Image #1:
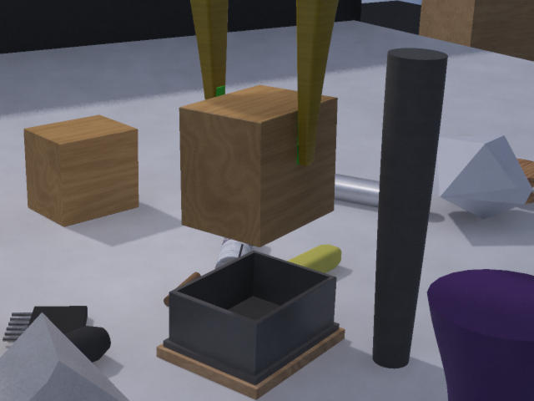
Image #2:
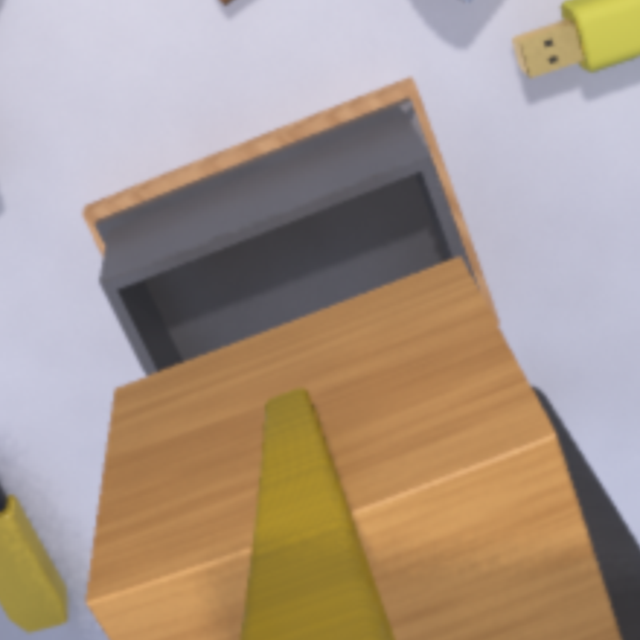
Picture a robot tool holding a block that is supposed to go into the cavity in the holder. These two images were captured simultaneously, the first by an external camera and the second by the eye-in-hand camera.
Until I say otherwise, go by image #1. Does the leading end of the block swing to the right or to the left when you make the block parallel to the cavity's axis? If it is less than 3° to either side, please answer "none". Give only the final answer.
none
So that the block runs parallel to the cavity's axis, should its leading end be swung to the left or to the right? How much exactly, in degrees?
1° left
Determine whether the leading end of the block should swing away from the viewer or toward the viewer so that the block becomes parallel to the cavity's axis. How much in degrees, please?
1° away
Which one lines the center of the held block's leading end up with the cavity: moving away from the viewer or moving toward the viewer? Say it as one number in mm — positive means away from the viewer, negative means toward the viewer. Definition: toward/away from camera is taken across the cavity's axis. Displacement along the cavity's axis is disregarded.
0.8
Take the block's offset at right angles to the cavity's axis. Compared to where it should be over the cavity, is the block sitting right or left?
right
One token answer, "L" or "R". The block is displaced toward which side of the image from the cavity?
R
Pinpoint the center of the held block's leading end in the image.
(259,218)
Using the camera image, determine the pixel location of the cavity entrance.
(254,283)
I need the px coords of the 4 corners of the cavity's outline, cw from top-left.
(176,291), (254,252), (329,276), (255,320)
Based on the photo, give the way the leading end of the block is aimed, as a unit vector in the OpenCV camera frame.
[-0.01, 0.95, 0.32]
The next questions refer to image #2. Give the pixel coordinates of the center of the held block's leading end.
(334,435)
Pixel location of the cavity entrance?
(312,334)
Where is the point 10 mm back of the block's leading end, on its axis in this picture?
(341,468)
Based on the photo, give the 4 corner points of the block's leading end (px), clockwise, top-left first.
(114,387), (460,255), (537,474), (223,589)
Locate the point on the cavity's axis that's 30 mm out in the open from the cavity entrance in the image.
(329,418)
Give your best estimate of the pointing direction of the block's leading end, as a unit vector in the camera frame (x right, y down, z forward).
[-0.09, -0.33, 0.94]
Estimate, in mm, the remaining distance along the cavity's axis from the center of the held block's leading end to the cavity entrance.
33.2 mm
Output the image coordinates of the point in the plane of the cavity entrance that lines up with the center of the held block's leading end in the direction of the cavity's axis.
(314,340)
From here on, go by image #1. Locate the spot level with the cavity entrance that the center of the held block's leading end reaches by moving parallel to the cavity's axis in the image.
(257,284)
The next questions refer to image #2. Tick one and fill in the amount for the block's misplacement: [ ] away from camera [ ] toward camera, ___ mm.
Away from camera, 1.4 mm
